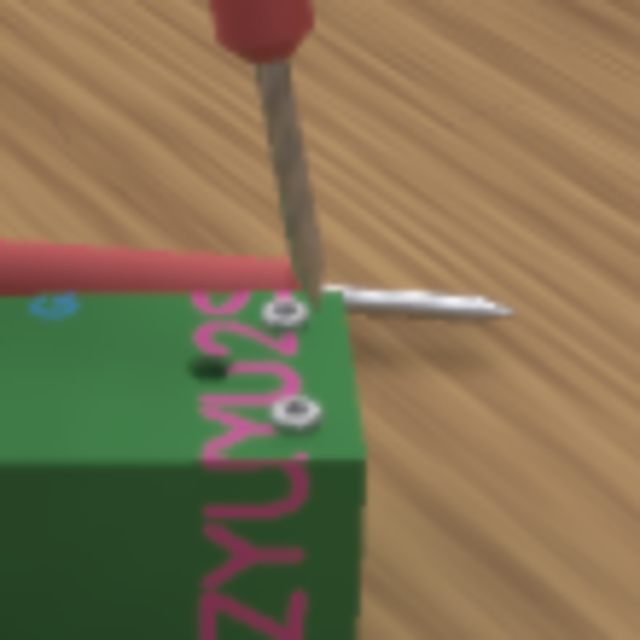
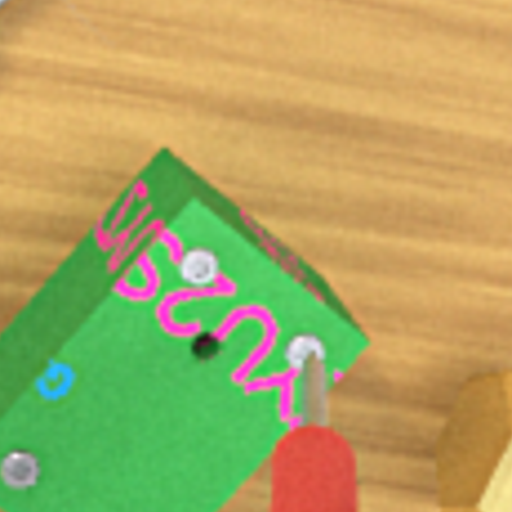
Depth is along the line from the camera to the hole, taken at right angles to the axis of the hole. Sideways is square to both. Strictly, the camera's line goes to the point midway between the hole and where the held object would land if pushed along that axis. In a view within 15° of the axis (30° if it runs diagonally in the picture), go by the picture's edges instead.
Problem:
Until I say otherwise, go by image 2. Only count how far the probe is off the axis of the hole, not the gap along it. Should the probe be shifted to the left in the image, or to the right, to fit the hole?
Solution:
It should be shifted to the left.

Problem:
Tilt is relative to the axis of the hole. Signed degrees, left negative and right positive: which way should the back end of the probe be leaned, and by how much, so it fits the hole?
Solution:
+13.3°

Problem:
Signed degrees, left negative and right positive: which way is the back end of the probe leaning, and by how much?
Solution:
-13.3°

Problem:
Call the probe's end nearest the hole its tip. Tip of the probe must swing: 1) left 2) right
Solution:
1
